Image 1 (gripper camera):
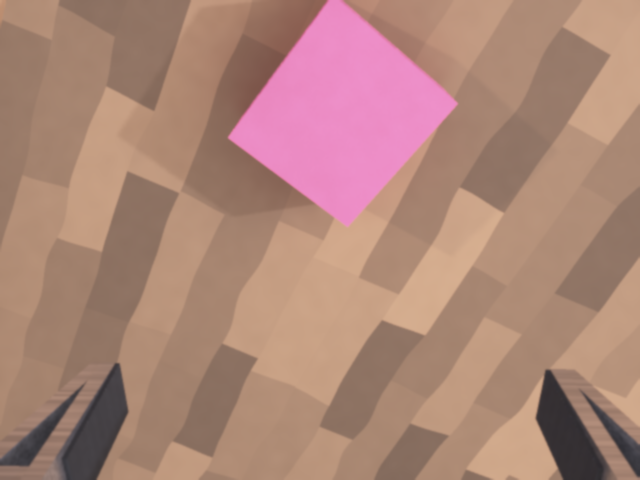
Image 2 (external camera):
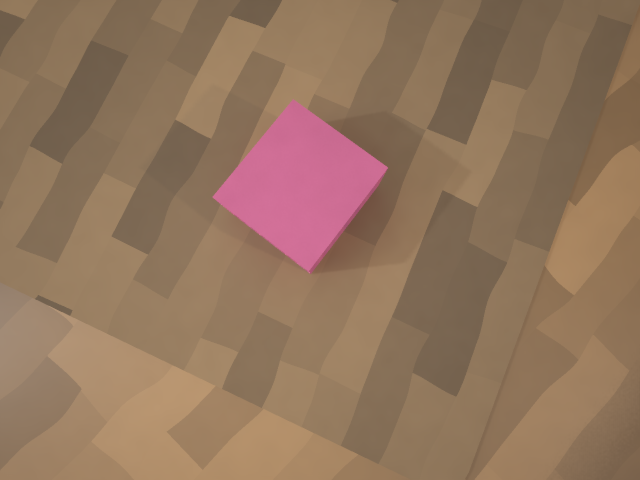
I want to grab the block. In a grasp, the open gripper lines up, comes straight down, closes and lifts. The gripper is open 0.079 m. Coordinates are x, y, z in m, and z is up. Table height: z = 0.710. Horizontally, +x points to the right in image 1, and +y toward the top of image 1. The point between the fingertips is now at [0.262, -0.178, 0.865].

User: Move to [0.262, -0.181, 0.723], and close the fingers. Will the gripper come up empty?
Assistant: Yes.

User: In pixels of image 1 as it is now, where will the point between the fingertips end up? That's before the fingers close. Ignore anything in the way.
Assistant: [331, 172]

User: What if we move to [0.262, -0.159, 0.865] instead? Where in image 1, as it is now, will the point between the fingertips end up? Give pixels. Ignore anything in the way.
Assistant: [331, 307]

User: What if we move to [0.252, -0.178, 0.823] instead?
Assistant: [293, 283]
